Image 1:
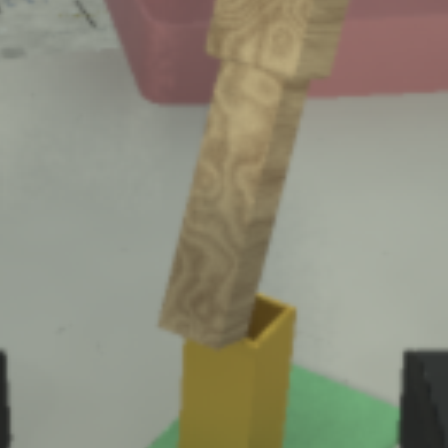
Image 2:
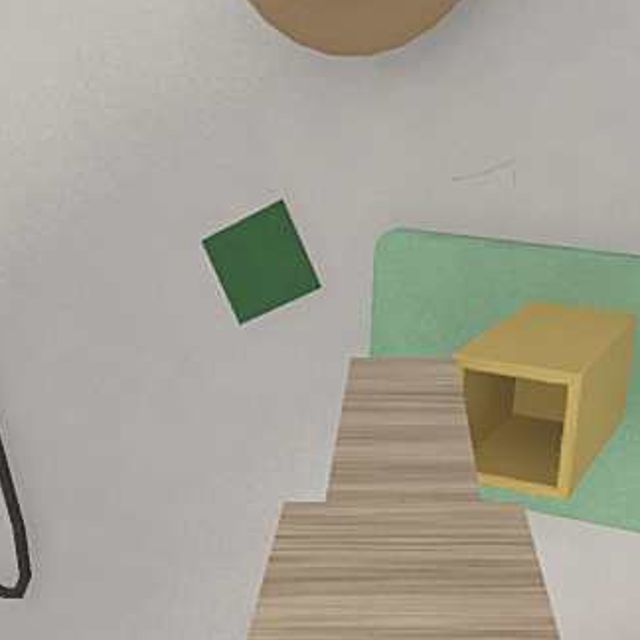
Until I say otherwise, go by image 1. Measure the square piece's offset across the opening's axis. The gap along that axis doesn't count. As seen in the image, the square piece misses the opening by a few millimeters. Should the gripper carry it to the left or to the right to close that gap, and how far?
To the right, 9.5 mm
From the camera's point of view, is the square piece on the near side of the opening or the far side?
The near side.
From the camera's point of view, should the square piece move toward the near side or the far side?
Toward the far side.
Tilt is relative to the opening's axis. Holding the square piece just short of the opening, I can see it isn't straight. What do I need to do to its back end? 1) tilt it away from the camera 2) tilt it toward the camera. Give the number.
2
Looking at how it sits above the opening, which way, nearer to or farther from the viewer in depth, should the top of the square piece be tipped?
Toward the viewer
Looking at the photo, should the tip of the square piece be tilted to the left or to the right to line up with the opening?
To the right.
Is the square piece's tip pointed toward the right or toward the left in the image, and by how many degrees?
Toward the left, 9.6°
